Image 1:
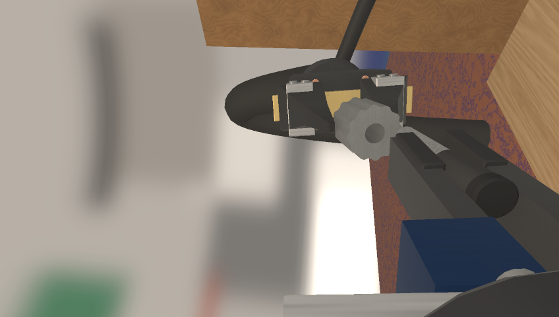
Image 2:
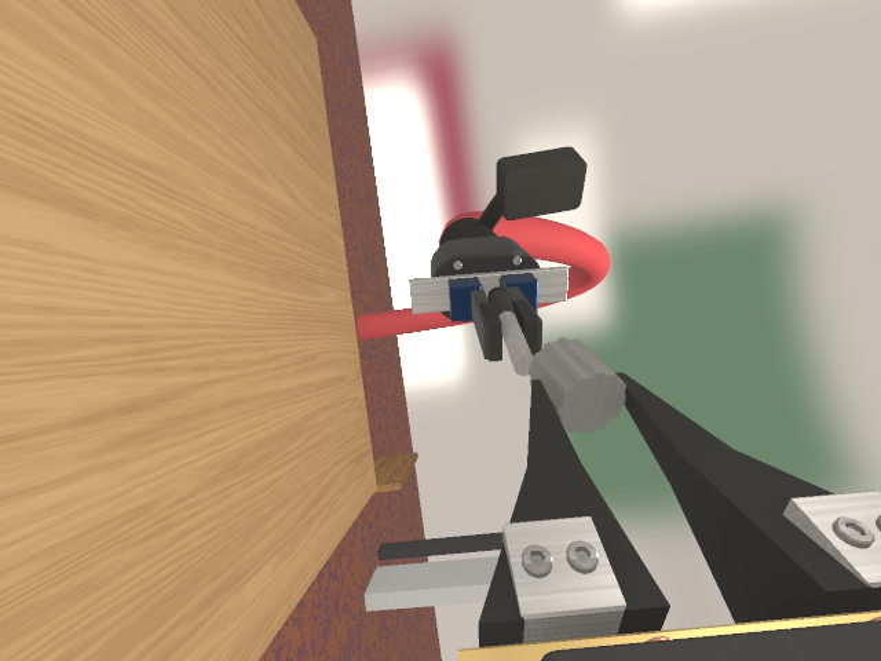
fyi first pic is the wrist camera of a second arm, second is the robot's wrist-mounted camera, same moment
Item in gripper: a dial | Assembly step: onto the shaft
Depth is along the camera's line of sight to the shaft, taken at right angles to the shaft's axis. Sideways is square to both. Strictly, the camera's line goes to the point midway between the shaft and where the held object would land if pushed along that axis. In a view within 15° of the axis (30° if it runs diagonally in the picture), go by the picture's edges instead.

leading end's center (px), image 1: [374, 133]
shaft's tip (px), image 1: [405, 136]
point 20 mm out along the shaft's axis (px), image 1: [392, 127]
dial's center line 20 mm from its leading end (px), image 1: [358, 123]
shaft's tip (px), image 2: [525, 366]
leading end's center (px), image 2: [558, 366]
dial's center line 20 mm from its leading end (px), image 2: [586, 398]
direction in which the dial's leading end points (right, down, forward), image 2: [-0.22, -0.45, 0.87]
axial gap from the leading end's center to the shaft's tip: 3.2 mm
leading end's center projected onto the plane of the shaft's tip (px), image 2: [556, 361]
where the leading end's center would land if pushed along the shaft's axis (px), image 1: [376, 135]

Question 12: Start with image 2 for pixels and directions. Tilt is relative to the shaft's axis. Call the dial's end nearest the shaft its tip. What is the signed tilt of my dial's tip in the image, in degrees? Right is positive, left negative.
-10°

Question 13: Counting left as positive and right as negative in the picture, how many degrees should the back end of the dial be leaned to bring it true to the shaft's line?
10°

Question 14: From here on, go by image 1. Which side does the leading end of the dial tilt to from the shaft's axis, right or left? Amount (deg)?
right, 10°
